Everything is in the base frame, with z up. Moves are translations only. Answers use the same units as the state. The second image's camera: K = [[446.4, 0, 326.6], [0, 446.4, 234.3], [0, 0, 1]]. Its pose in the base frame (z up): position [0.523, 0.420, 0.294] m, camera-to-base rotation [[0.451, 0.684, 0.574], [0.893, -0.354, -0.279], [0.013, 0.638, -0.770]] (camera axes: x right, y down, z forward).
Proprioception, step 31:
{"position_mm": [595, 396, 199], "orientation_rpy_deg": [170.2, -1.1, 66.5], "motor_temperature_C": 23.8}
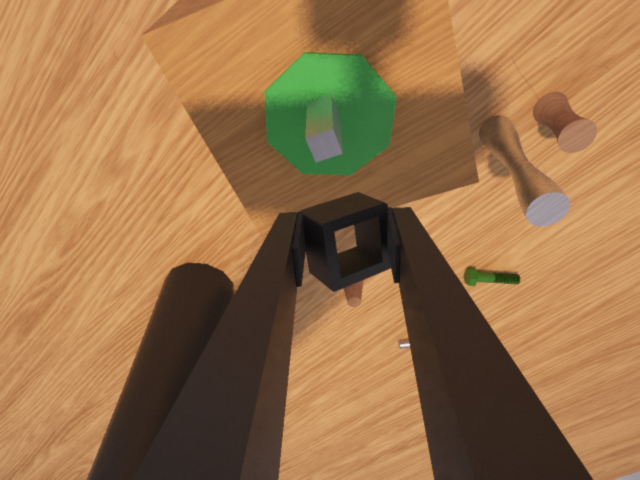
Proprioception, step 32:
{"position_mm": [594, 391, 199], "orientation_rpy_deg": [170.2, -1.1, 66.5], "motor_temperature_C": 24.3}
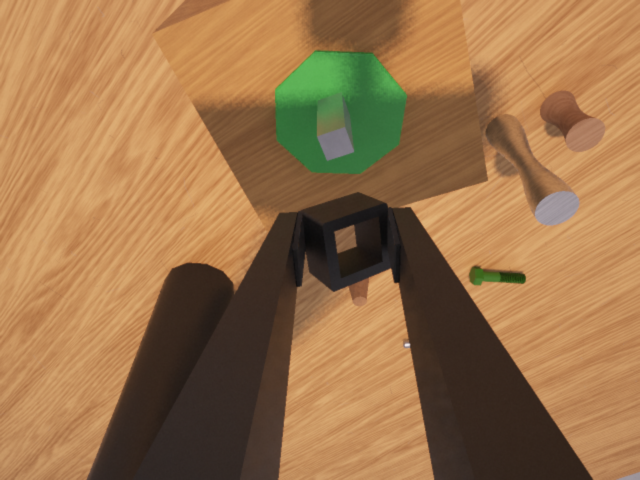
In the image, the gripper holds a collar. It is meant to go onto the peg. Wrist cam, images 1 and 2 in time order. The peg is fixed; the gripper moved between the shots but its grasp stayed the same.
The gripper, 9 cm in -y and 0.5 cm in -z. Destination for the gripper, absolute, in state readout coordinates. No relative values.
[594, 301, 194]

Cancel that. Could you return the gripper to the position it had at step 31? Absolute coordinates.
[595, 396, 199]
